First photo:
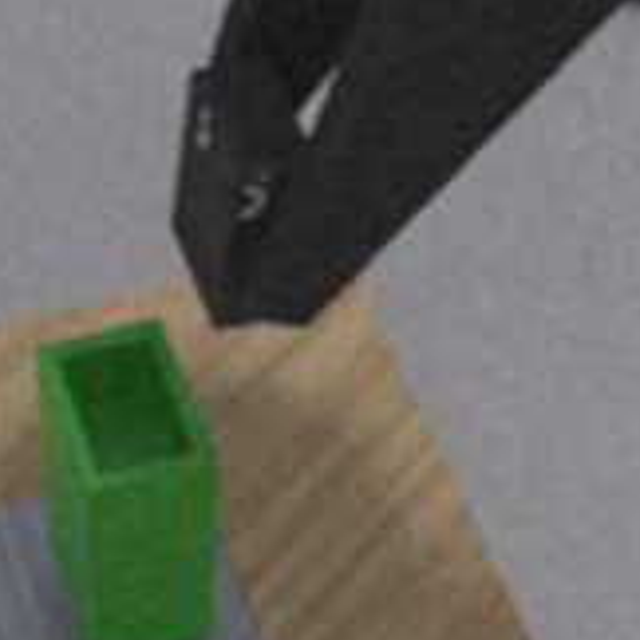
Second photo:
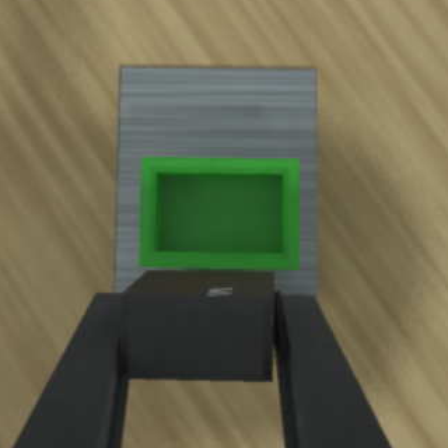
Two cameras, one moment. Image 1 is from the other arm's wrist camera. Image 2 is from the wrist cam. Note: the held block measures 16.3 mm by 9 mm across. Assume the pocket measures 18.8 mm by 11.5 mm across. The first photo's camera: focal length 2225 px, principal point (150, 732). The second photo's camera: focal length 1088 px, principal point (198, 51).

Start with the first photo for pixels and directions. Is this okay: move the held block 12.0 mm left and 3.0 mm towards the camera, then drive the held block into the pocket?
Not yet. Swing the held block's top 6° left, pivoting on its tip. Then make that move, and slide it straight in.

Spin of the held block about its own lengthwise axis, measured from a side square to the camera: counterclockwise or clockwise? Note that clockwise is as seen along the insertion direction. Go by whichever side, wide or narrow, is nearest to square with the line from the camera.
counterclockwise
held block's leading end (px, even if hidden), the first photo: (228, 277)
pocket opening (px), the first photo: (124, 399)
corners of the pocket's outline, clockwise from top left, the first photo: (56, 353), (147, 331), (194, 446), (100, 470)
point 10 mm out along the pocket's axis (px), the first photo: (122, 342)
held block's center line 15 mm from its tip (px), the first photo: (244, 180)
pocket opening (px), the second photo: (219, 212)
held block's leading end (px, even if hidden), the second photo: (210, 305)
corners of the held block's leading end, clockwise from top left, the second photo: (155, 277), (266, 278), (266, 334), (155, 332)
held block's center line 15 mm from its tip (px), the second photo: (202, 324)
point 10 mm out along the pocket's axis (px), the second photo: (218, 210)
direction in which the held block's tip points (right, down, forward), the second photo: [0.08, 0.09, 0.99]
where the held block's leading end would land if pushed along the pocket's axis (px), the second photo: (213, 299)
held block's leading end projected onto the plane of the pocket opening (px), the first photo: (225, 379)
